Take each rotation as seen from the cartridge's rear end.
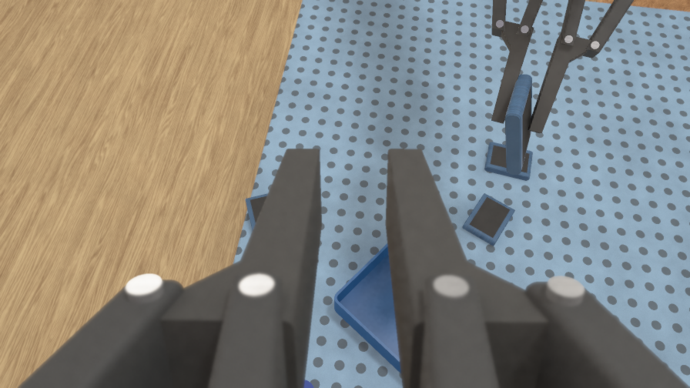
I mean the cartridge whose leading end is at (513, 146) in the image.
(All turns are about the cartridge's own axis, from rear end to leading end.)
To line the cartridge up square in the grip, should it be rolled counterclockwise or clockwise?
counterclockwise

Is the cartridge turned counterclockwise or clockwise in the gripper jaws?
clockwise
